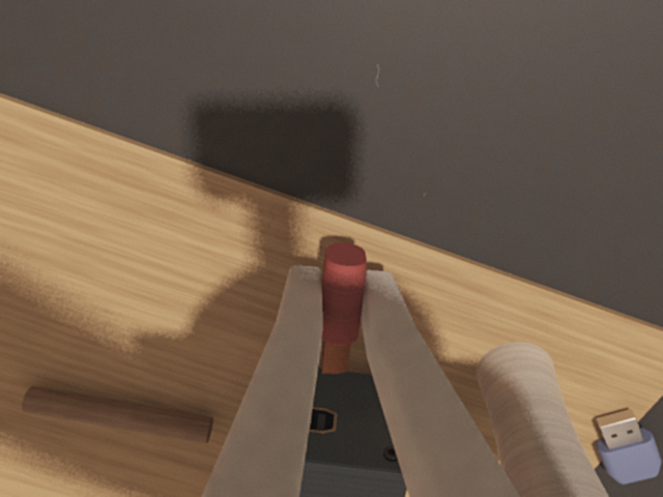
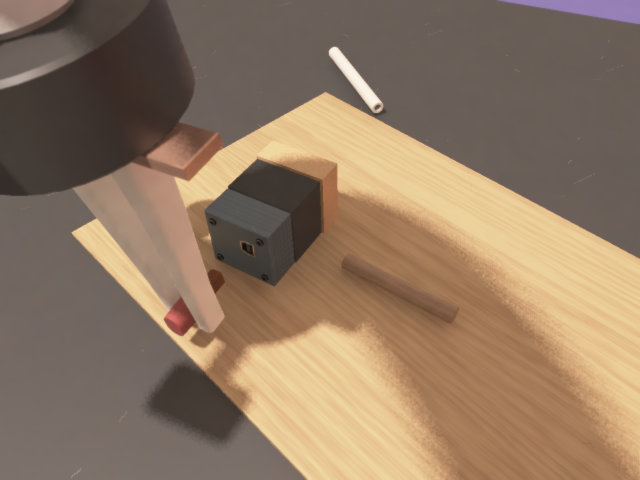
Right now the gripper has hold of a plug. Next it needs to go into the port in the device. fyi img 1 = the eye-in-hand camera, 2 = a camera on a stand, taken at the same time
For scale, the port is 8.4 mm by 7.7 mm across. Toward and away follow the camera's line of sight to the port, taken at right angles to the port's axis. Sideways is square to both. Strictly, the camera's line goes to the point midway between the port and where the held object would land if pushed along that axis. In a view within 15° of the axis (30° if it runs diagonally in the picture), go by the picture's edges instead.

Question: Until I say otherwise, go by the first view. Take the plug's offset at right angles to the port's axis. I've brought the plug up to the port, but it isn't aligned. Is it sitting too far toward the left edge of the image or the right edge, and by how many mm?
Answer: The right edge, 2.1 mm
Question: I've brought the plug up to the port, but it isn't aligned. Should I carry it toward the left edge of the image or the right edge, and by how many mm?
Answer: The left edge, 2.1 mm
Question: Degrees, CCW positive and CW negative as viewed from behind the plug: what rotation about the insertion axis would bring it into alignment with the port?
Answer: -5.7°
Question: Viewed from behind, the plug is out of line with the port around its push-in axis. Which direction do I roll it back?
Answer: Clockwise
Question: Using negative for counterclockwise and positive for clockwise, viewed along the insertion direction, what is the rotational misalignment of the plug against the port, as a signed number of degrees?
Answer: -5.7°
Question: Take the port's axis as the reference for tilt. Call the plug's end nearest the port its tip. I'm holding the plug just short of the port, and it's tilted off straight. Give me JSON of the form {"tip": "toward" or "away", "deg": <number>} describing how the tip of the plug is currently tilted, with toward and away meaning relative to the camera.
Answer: {"tip": "toward", "deg": 4.4}
